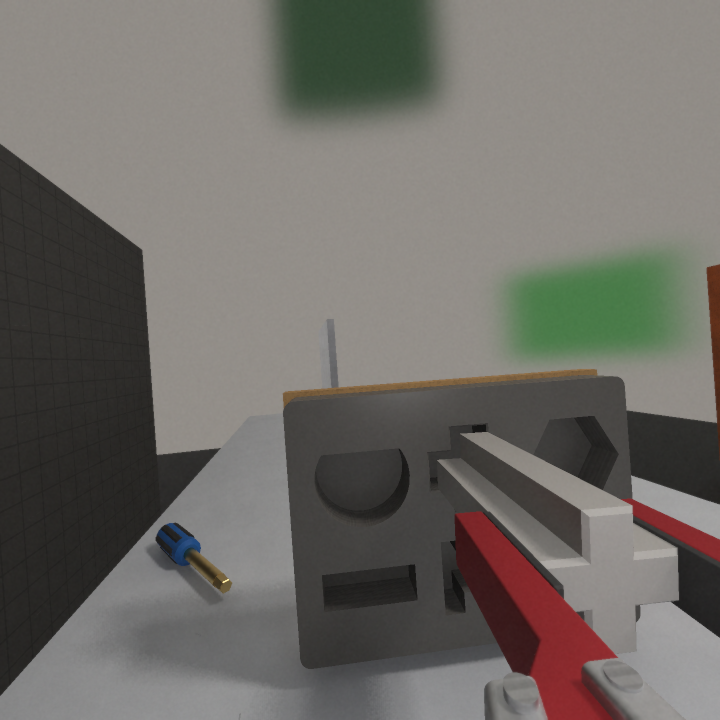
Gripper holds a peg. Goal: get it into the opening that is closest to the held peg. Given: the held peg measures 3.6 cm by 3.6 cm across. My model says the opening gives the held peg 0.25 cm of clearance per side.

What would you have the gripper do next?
It's lined up and straight, so guide it straight in.

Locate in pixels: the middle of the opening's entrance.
[471, 468]

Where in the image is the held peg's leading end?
[474, 470]

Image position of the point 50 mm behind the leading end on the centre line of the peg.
[535, 521]

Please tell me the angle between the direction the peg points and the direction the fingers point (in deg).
0 degrees

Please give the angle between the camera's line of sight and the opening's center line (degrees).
27 degrees

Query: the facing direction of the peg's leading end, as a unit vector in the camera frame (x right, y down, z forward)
[-0.08, -0.02, 1.00]

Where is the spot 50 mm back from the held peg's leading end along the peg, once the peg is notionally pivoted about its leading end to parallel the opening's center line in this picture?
[536, 517]

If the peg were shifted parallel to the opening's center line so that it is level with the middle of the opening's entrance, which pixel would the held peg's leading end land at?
[469, 466]
